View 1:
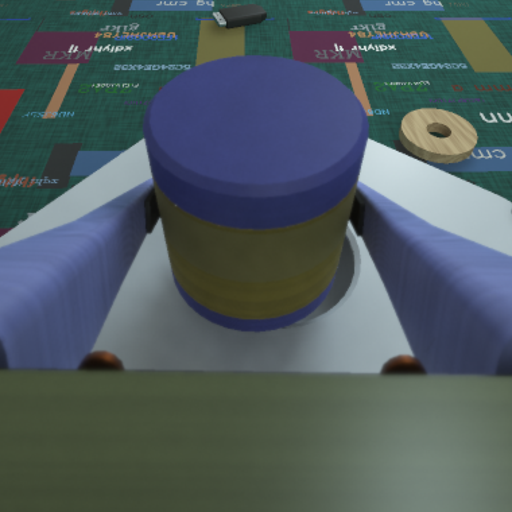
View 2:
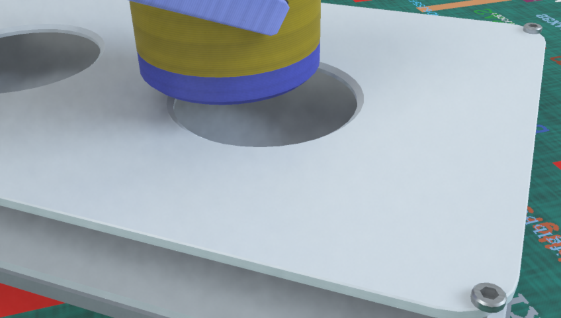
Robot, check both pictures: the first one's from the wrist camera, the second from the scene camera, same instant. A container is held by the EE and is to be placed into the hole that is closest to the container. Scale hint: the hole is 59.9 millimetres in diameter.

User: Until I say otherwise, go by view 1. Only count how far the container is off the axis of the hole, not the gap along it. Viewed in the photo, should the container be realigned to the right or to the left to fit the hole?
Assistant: Right
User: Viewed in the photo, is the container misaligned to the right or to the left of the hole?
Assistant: Left
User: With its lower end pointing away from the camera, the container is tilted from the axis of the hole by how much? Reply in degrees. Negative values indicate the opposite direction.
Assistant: 0.0
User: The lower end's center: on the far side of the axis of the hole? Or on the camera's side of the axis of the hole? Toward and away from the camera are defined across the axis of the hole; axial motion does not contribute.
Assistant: camera's side
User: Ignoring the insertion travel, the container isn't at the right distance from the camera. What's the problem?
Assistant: It's too close to the camera.
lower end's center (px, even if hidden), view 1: (254, 258)
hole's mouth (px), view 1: (277, 251)
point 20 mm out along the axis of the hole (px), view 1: (279, 217)
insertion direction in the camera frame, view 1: [-0.01, 0.70, 0.72]
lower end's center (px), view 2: (230, 65)
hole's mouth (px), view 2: (265, 95)
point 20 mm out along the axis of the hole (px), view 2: (263, 37)
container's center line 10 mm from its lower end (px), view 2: (228, 36)
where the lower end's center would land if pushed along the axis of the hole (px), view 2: (232, 87)
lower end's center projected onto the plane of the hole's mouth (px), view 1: (253, 271)
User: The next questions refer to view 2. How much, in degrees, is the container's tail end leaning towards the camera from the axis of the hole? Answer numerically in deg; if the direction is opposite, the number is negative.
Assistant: 0.0
